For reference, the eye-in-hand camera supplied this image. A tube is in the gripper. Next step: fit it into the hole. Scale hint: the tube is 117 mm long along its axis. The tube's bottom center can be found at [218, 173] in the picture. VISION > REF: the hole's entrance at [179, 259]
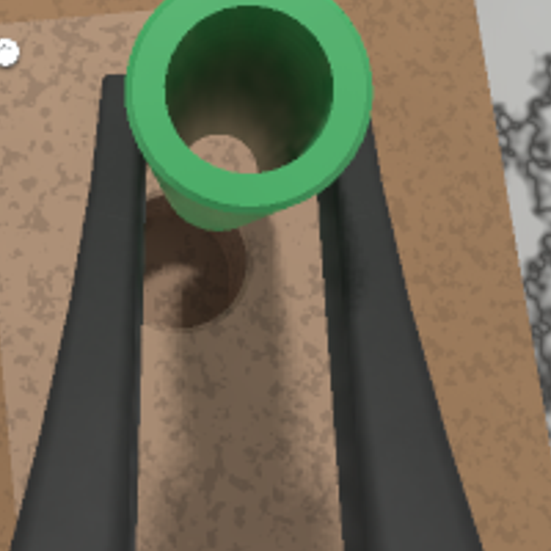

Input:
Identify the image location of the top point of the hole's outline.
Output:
[179, 192]
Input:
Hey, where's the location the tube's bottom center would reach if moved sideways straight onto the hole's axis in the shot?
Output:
[189, 244]
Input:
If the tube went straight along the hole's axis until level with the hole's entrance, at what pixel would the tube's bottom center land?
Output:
[206, 193]
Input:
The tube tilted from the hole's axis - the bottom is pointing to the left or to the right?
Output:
right
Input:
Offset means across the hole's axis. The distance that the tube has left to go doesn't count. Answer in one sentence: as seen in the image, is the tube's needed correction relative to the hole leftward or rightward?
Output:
Its needed correction is leftward.
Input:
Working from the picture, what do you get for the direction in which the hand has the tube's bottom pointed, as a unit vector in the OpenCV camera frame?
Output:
[0.00, 0.08, 1.00]
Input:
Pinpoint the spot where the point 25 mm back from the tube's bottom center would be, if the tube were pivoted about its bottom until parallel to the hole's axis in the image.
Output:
[238, 140]
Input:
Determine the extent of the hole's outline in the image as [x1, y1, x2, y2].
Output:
[111, 192, 247, 327]
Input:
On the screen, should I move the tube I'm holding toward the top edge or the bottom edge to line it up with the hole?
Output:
bottom
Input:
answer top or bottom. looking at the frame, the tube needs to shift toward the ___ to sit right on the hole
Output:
bottom
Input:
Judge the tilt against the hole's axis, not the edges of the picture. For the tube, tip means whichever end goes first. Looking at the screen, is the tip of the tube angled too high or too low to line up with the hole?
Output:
Too high
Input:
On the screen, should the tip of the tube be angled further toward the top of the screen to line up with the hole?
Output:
No
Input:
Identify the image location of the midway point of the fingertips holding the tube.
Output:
[231, 112]
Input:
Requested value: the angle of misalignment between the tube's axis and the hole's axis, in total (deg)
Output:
9
